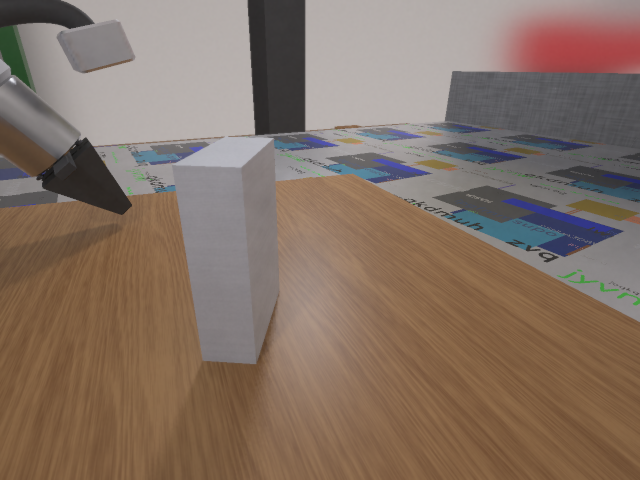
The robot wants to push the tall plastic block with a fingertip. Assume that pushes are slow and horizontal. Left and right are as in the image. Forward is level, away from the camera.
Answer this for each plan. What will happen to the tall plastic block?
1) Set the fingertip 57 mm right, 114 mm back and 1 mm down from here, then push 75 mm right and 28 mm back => It slides, and turns counterclockwise by about 50° (seen from above).
